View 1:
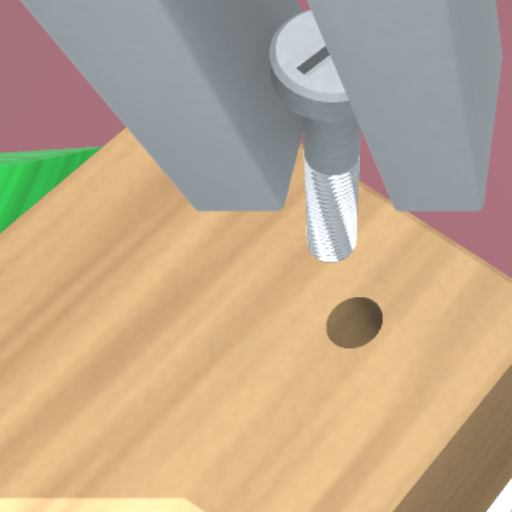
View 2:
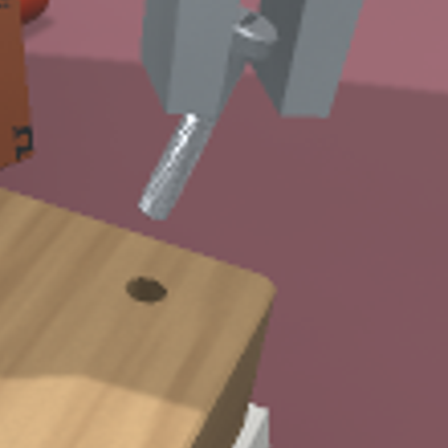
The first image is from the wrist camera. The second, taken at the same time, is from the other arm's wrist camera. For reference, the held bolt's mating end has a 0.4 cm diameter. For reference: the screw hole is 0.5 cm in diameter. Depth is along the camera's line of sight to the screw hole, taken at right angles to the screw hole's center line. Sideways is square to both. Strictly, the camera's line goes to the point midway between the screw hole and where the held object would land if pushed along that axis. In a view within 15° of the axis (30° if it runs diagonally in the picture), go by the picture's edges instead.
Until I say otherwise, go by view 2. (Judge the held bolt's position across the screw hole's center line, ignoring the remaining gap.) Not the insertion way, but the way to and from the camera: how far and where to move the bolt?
3 mm closer to the camera
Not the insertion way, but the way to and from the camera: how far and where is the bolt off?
3 mm too far from the camera
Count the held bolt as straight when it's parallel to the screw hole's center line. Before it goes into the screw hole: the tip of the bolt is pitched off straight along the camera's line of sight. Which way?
Toward the lens
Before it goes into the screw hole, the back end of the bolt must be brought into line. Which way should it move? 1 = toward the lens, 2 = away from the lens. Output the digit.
1
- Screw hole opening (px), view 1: (354, 322)
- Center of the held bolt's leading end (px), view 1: (332, 242)
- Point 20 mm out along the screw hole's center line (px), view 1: (287, 207)
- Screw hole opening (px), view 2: (145, 290)
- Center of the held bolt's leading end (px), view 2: (152, 210)
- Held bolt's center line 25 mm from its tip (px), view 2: (242, 34)
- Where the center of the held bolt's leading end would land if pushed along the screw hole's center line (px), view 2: (140, 276)
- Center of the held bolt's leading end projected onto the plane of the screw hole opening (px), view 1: (360, 293)
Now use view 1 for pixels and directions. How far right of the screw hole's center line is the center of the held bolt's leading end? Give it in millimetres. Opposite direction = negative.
2
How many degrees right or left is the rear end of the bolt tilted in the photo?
12° right.
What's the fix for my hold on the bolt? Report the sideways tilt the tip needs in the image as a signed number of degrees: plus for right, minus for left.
12°
